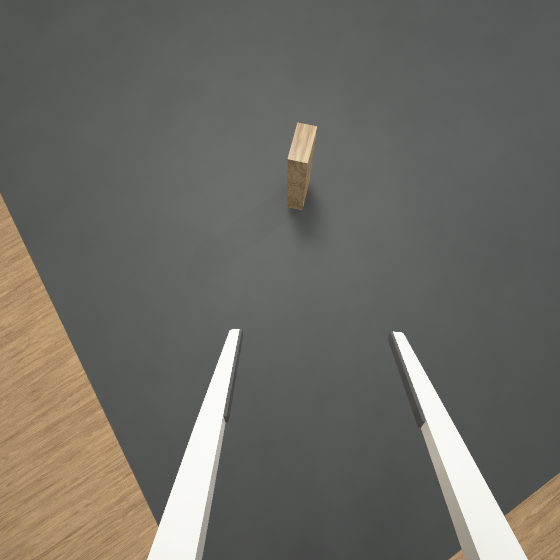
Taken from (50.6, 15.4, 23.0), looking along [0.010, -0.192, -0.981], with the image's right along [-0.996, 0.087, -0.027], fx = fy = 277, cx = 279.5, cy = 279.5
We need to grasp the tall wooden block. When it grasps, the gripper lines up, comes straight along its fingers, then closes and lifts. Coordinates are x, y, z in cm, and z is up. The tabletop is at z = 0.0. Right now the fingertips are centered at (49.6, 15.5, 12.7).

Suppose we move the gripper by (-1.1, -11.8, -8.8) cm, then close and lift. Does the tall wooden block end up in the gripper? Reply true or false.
true

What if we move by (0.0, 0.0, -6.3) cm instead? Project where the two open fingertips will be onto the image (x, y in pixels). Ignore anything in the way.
(259, 332) and (350, 334)

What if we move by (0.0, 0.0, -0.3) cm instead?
(244, 332) and (385, 334)
